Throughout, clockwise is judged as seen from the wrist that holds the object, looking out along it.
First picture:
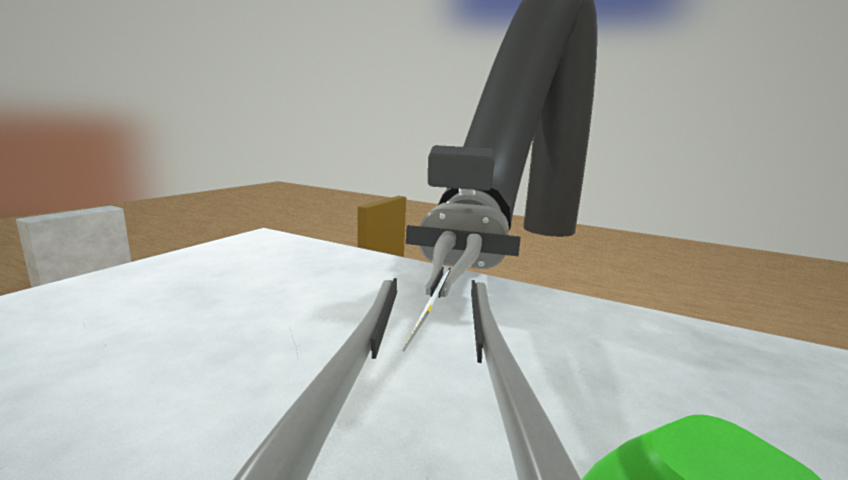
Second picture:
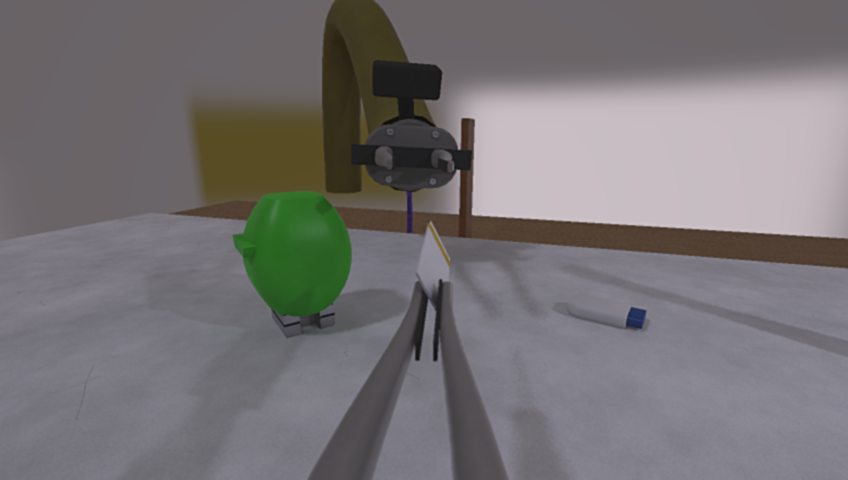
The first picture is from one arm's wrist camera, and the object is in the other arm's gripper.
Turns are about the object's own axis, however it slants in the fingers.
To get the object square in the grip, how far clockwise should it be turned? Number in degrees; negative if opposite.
27

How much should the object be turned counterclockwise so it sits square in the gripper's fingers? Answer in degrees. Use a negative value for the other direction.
-27
